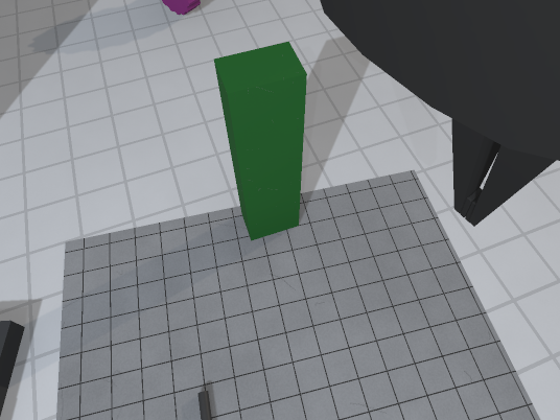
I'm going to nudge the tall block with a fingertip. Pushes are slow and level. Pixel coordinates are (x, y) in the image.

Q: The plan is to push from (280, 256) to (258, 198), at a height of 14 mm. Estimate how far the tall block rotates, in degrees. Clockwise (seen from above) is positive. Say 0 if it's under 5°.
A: 51
